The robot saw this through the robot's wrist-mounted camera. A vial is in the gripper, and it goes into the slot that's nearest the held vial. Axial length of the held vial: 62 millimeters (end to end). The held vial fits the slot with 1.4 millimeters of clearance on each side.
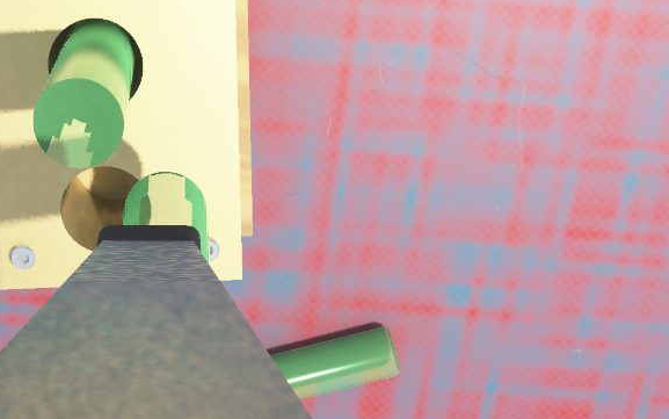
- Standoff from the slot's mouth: 22.5 mm
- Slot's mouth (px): (105, 210)
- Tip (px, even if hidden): (165, 209)
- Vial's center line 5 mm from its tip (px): (165, 221)
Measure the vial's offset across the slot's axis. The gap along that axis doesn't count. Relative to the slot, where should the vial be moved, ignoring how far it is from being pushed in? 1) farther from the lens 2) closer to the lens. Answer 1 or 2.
1
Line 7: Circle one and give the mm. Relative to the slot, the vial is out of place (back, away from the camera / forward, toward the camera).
Forward, toward the camera, 8.5 mm
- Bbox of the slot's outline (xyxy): [60, 166, 151, 253]
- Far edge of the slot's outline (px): (101, 253)
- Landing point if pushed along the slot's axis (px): (167, 163)
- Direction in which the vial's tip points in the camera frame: [0.00, -0.41, 0.91]
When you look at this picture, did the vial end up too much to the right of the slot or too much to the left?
right
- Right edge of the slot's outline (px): (151, 215)
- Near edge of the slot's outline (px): (110, 166)
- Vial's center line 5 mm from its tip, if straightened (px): (165, 221)
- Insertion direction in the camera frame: [0.00, -0.41, 0.91]
